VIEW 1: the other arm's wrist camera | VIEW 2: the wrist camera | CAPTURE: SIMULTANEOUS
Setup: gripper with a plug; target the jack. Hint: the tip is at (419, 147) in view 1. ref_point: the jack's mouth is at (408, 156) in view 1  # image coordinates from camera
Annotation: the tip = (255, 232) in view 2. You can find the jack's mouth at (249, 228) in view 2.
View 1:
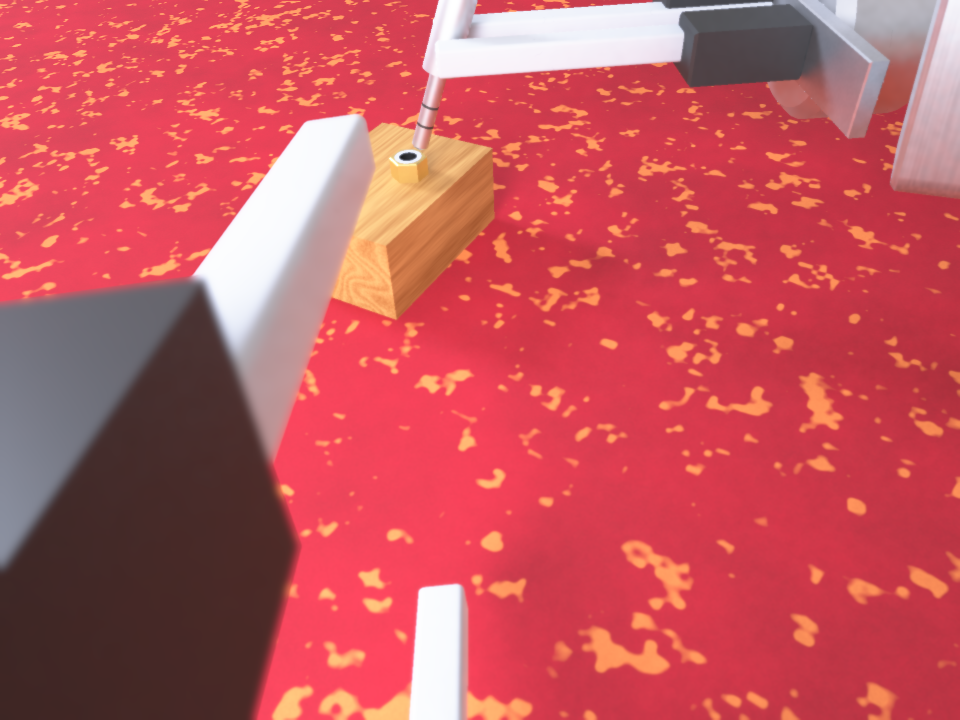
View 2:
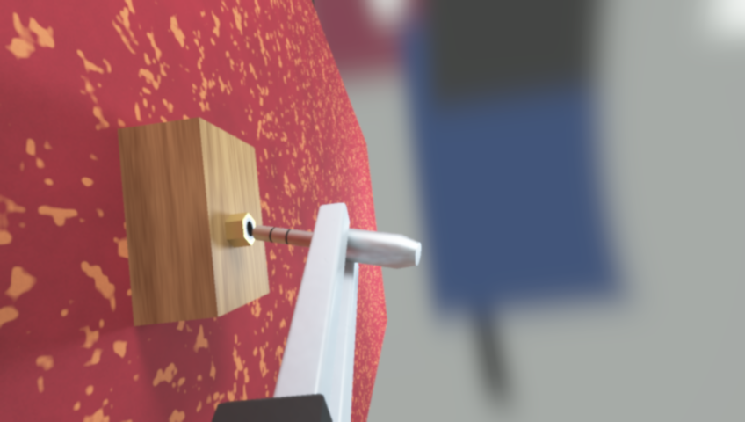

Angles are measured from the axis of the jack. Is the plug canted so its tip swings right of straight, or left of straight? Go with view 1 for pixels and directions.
Left
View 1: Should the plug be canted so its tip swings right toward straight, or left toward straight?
Right
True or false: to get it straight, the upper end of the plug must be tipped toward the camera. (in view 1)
True
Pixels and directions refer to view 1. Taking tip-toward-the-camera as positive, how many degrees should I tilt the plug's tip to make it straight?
-2 degrees
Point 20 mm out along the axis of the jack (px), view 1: (402, 107)
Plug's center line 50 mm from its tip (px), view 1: (454, 14)
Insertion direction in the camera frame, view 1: [0.05, 0.73, 0.68]
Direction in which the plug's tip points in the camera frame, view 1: [-0.28, 0.74, 0.60]
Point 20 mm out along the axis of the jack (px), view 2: (294, 223)
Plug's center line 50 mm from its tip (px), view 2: (366, 247)
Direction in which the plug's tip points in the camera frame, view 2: [-0.94, -0.09, 0.32]
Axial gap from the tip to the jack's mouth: 4 mm
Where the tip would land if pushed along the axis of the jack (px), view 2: (246, 233)
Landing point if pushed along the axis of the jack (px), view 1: (420, 156)
